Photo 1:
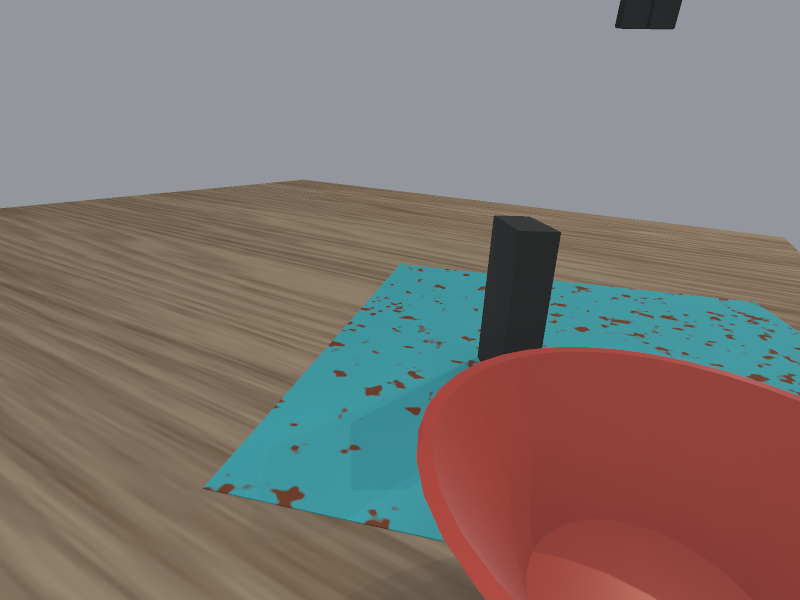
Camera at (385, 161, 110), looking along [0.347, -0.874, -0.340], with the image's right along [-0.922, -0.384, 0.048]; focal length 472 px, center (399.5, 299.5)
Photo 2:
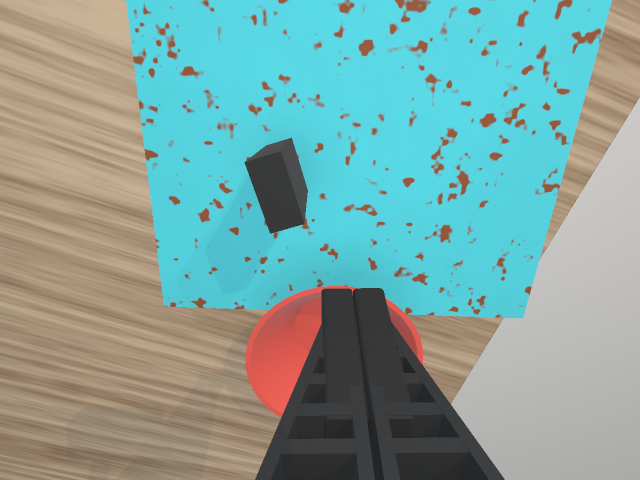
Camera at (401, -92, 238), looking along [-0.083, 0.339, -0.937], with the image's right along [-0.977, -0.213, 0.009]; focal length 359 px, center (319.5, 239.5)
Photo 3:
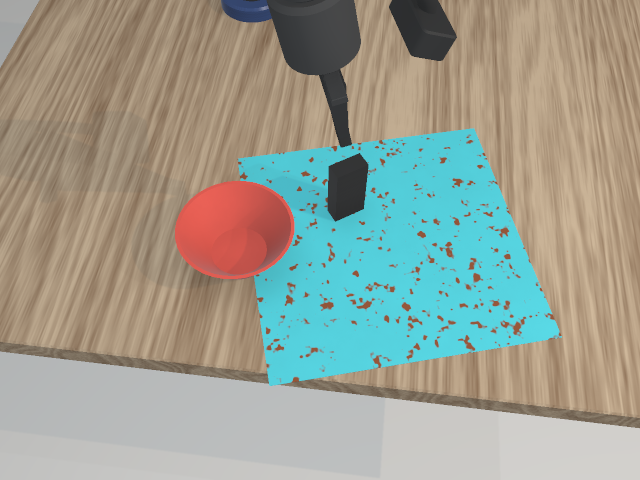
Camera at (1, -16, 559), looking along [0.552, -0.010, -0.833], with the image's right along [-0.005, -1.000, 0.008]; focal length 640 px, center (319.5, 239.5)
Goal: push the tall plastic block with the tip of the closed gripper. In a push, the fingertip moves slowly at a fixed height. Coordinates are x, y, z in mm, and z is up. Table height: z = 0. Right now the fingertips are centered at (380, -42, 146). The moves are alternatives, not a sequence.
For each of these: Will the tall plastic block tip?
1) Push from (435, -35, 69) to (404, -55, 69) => Yes.
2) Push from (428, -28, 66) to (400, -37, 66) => Yes.
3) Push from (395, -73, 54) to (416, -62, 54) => Yes.
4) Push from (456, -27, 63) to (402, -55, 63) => Yes.
